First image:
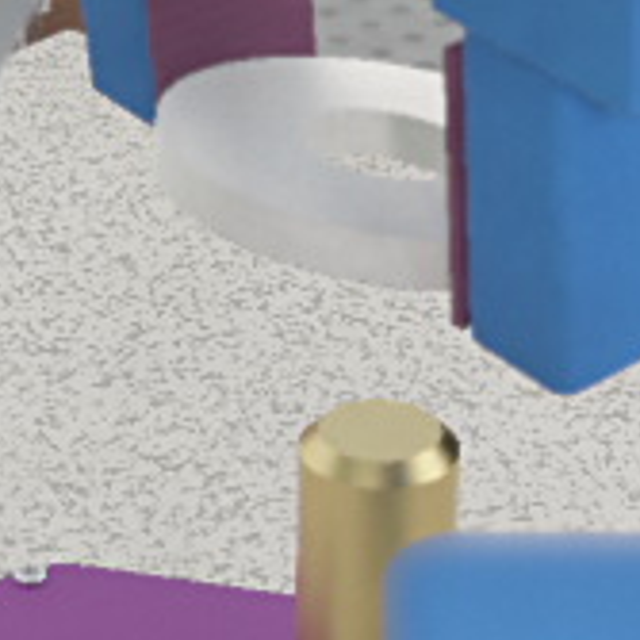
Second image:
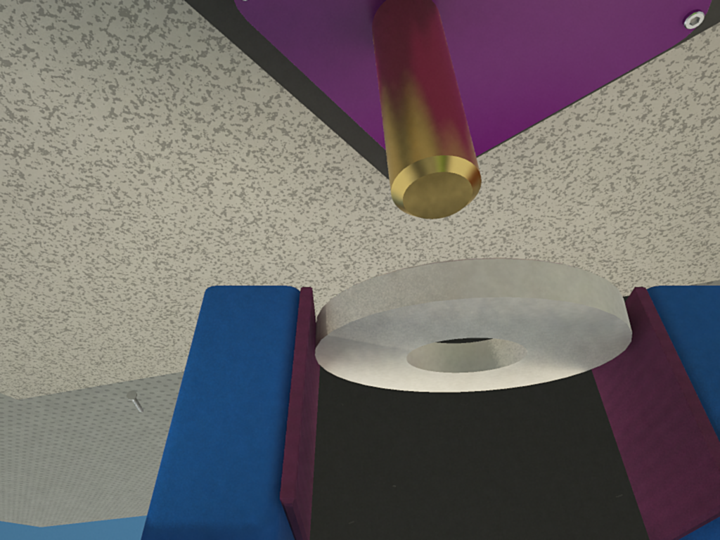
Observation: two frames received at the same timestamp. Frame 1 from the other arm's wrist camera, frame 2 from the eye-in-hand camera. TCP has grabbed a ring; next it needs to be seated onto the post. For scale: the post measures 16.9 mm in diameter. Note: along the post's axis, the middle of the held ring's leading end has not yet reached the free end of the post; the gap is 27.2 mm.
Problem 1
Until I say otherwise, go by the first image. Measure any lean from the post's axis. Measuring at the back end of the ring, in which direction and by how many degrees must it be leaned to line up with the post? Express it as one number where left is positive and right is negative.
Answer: +8°

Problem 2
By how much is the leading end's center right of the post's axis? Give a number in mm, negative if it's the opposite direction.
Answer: -0.7

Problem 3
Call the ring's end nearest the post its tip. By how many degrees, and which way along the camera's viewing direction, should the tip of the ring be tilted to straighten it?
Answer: 2° away from the camera

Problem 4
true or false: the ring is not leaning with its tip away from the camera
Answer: true

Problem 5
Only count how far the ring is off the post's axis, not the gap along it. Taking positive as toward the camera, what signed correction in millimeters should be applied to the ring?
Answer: -0.6 mm

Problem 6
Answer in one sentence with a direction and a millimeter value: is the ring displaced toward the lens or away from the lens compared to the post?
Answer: It is displaced 0.6 mm toward the lens.
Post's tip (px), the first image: (379, 429)
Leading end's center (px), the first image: (379, 191)
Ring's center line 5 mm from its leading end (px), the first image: (387, 144)
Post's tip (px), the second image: (437, 196)
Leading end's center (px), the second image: (462, 325)
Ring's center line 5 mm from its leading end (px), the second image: (465, 356)
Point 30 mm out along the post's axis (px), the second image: (464, 344)
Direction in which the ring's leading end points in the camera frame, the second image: [0.00, -0.89, 0.45]
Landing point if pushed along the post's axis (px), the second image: (438, 193)
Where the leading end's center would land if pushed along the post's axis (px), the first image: (372, 432)

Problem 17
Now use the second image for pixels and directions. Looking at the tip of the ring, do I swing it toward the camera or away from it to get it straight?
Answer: Away

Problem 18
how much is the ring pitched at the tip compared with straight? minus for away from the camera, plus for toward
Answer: +6°

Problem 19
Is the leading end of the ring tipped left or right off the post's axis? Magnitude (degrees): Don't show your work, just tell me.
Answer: Right, 5°

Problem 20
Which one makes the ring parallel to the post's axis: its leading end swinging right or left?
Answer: Left
